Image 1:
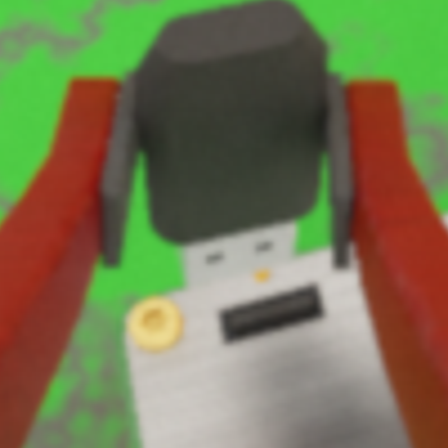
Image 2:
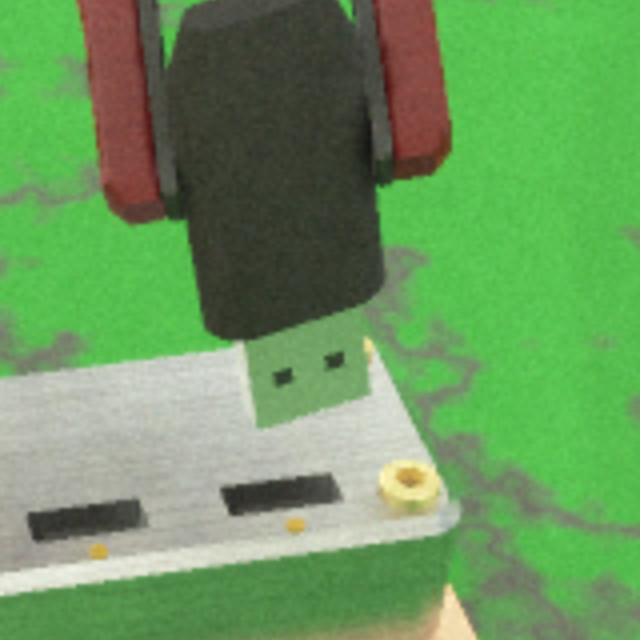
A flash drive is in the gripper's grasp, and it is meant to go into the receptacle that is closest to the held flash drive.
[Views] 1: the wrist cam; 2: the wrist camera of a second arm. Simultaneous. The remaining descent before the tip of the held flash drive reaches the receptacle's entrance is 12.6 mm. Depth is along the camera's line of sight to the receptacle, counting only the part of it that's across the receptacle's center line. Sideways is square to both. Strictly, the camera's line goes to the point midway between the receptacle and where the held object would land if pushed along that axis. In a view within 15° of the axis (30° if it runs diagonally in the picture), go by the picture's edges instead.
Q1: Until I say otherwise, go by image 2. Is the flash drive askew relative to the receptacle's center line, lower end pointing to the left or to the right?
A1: right
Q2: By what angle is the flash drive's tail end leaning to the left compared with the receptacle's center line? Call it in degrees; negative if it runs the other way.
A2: +12
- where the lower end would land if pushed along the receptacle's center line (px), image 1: (258, 310)
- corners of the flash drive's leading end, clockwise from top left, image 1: (176, 252), (283, 227), (294, 263), (186, 288)
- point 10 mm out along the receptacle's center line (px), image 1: (253, 272)
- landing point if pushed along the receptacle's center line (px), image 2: (295, 497)
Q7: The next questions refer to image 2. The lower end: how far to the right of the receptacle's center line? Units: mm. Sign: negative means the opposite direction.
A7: +1.5
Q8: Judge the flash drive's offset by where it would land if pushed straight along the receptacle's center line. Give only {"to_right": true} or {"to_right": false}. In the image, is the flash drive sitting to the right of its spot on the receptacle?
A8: {"to_right": true}
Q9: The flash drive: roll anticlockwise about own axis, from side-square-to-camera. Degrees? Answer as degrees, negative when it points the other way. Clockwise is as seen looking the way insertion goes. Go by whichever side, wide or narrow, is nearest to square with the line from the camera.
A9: +15
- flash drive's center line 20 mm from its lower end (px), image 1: (233, 167)
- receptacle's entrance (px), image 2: (281, 494)
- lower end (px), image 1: (235, 258)
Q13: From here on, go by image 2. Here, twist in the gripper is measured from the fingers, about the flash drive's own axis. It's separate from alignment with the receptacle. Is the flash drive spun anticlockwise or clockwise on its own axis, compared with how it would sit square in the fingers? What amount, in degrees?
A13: 15° anticlockwise
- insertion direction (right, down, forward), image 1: [0.20, 0.58, 0.79]
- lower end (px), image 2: (307, 402)
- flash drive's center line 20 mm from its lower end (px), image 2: (284, 235)
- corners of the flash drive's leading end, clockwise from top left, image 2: (243, 408), (356, 372), (372, 396), (257, 433)
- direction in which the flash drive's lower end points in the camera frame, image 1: [-0.01, 0.56, 0.83]
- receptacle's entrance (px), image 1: (271, 313)
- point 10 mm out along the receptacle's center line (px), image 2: (290, 419)
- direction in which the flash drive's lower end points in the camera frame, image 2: [0.22, 0.70, 0.67]
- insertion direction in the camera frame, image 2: [0.02, 0.69, 0.72]
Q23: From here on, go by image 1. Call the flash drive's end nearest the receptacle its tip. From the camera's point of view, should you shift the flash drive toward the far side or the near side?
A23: The near side
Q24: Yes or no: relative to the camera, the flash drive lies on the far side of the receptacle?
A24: Yes
